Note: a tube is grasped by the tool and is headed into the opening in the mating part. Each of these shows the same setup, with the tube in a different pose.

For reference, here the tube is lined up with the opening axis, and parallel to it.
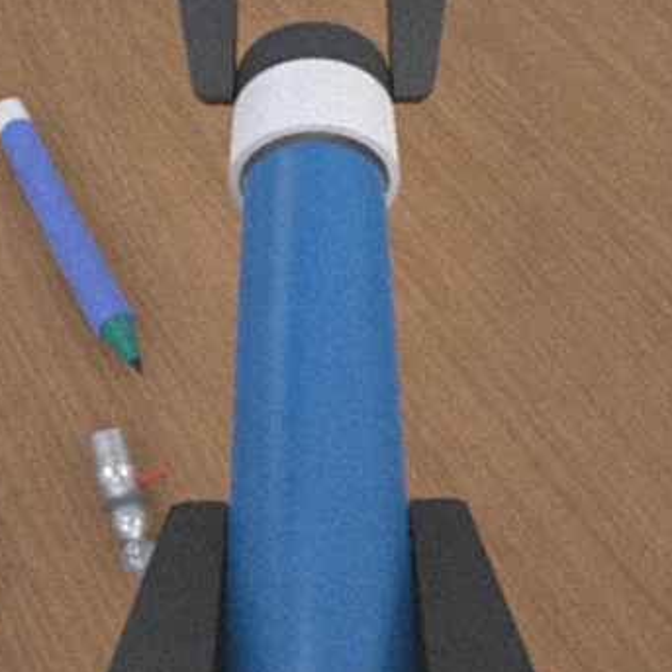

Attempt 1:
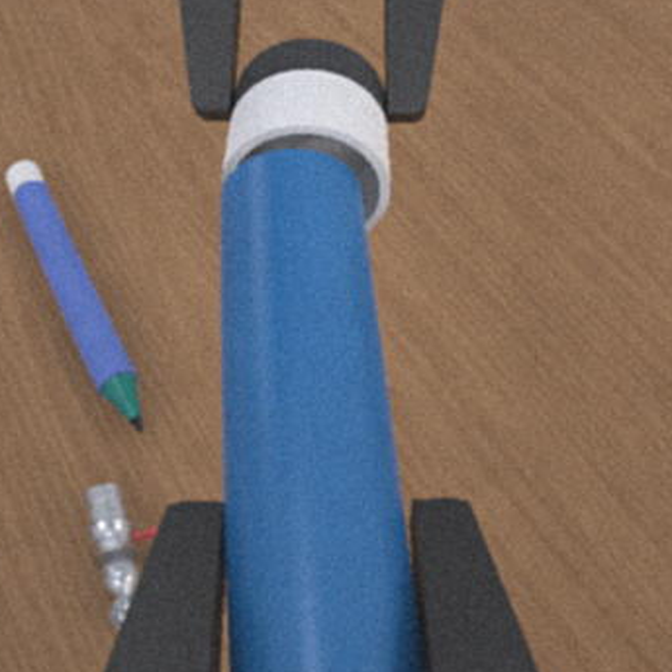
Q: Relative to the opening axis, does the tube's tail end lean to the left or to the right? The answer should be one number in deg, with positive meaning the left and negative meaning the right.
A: -6
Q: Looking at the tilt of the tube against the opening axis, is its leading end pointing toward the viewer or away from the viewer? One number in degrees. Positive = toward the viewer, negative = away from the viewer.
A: 5
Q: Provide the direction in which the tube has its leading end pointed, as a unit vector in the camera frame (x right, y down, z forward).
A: [-0.07, -0.74, 0.67]
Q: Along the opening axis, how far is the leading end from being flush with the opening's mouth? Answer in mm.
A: 2 mm

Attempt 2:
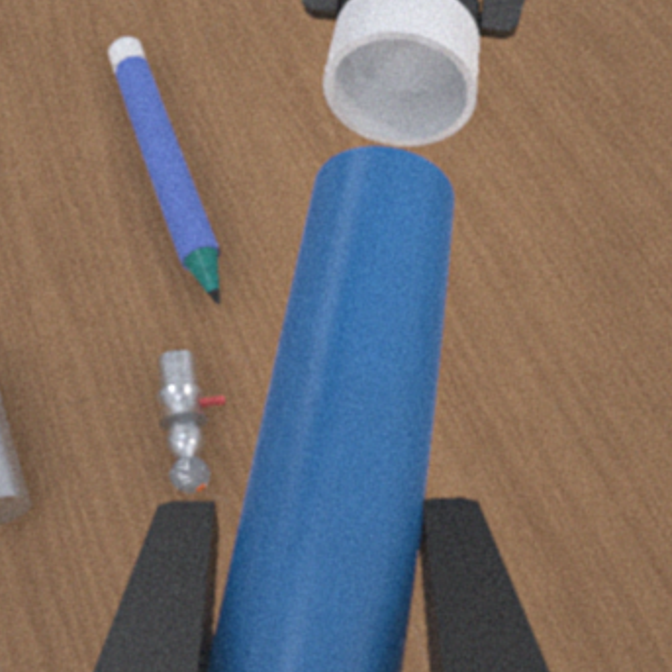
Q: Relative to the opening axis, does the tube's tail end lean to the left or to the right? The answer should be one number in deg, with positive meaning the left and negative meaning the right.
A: 0
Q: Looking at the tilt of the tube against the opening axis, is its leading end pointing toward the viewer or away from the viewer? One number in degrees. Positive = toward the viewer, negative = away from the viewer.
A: 0
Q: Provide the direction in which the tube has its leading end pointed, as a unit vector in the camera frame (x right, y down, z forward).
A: [0.16, -0.75, 0.64]
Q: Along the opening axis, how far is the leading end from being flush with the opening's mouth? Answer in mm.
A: 22 mm
